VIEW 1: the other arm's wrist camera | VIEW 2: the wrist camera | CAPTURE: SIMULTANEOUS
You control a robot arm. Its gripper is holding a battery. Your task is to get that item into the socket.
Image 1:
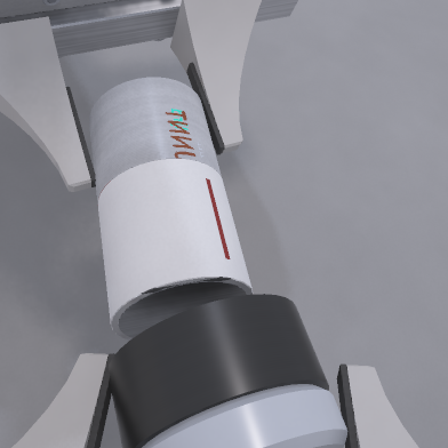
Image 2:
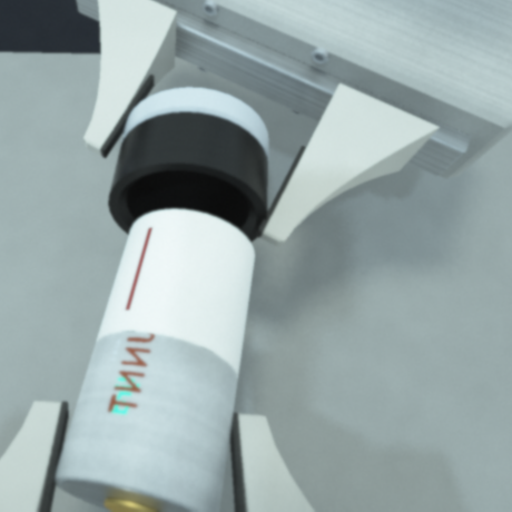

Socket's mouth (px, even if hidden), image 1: (206, 344)
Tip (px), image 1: (184, 313)
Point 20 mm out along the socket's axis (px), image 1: (182, 264)
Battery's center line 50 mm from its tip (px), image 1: (152, 145)
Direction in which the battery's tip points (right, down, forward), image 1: [0.24, 0.76, -0.61]
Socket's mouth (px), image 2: (186, 214)
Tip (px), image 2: (191, 246)
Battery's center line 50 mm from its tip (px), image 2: (146, 447)
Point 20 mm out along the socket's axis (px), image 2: (177, 280)
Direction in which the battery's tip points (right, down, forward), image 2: [0.22, -0.76, 0.61]
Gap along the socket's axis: 9 mm
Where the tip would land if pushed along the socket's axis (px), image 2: (194, 219)
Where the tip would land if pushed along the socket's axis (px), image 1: (194, 350)

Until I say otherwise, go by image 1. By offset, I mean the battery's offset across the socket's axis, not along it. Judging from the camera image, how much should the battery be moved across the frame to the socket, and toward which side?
3 mm toward the right

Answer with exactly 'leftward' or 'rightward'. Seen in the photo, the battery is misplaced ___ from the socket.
leftward

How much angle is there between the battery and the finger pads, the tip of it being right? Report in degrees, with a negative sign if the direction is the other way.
-9.8

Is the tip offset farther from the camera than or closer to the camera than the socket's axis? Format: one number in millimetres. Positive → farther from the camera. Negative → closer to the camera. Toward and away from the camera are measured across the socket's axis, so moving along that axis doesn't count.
1

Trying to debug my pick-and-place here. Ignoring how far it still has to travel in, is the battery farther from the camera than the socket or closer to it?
Farther

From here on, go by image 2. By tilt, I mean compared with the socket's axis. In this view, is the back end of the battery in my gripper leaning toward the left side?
Yes

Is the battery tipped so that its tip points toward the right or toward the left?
Its tip points toward the right.
